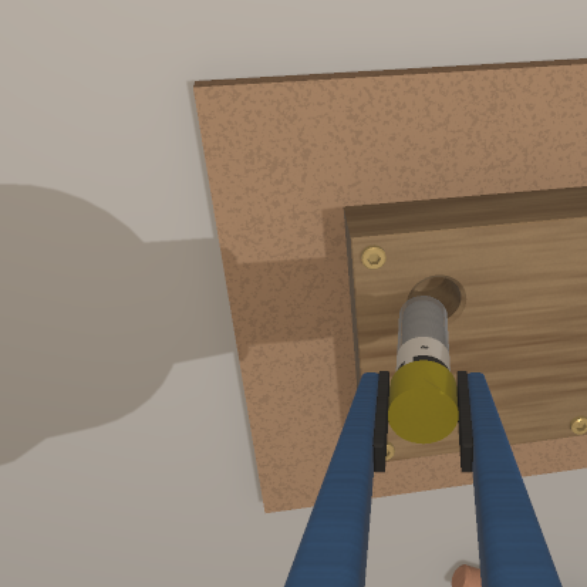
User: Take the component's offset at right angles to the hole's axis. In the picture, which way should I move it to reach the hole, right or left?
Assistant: right
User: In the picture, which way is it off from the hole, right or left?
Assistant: left
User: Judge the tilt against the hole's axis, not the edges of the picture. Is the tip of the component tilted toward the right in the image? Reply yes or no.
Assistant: yes
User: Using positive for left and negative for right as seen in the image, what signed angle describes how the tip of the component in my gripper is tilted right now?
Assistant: -10°
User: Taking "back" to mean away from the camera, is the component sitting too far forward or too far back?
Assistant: too far back
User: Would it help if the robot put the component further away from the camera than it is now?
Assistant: No
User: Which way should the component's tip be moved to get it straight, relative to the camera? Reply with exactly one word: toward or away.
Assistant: toward
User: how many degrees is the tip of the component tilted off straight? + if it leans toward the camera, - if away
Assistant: -3°
